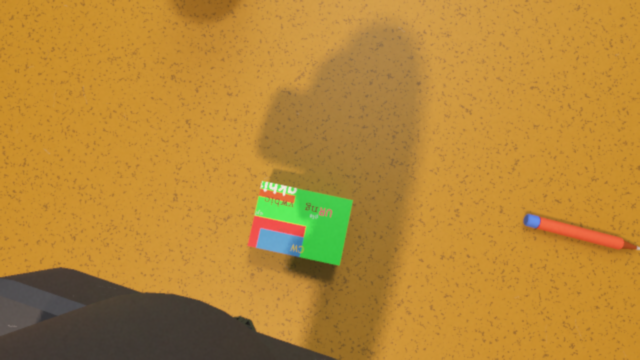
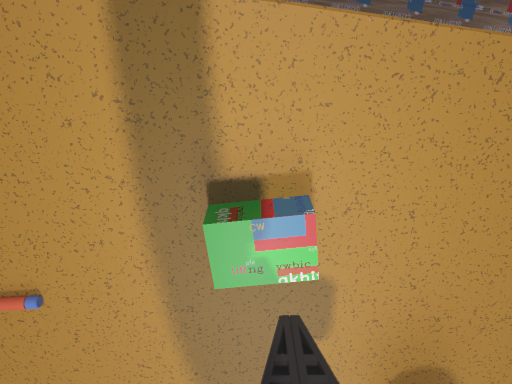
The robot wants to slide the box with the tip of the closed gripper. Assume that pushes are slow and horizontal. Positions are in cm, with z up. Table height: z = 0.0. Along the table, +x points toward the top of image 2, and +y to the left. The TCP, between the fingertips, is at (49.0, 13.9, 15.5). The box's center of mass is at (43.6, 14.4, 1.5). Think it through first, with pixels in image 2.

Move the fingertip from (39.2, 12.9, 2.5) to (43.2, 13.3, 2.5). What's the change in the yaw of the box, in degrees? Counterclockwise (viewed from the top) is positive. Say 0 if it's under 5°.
Center of mass: (262, 241)
Path: (281, 298) to (277, 253)
Looking along the push, its line passes 1.0 cm right of the center of mass.
Pushing on the right turns it counterclockwise.
Answer: 15
